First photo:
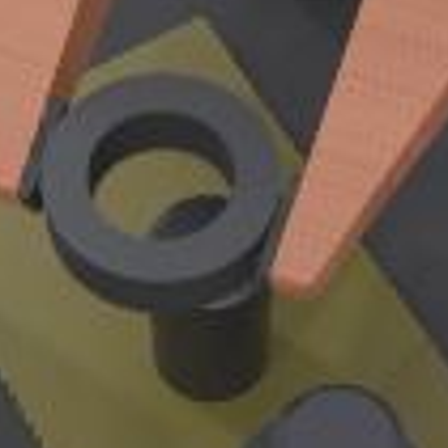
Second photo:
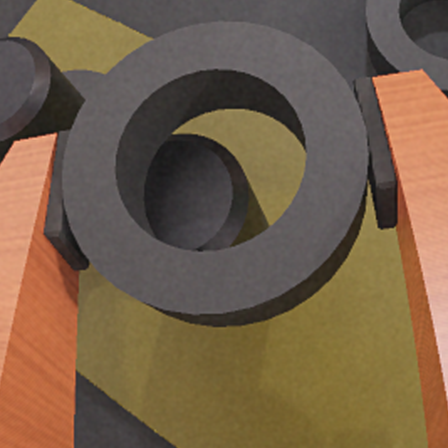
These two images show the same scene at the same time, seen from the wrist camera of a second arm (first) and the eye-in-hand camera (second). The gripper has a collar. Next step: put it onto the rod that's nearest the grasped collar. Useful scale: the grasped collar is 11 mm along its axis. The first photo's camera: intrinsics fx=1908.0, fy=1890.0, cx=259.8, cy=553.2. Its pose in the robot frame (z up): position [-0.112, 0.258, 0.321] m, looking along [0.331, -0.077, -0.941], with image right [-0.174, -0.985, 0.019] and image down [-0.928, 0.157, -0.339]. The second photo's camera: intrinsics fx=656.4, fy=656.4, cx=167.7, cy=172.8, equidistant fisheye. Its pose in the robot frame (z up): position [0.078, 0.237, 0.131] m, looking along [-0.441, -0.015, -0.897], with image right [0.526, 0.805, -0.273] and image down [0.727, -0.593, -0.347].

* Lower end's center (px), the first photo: [163, 211]
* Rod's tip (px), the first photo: [209, 244]
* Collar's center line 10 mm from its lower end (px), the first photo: [161, 179]
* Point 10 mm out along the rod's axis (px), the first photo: [209, 213]
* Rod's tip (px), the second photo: [172, 196]
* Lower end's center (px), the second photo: [226, 187]
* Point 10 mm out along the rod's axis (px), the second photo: [152, 171]
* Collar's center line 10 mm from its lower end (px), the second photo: [210, 159]
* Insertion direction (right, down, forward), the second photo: [0.27, 0.35, 0.90]
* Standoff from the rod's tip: 4 mm
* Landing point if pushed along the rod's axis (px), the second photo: [231, 195]
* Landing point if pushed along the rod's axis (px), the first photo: [164, 222]
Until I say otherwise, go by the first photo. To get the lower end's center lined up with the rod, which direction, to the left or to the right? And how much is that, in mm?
Right, 7 mm
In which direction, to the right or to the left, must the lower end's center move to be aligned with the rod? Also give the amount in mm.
Right, 7 mm
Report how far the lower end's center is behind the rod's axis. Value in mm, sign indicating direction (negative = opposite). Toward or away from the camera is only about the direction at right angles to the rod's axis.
4
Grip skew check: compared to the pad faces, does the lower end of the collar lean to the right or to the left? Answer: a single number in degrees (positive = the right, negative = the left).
0
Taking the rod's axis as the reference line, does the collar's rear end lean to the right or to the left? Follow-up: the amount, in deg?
0°
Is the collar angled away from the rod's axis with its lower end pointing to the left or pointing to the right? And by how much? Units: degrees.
0°
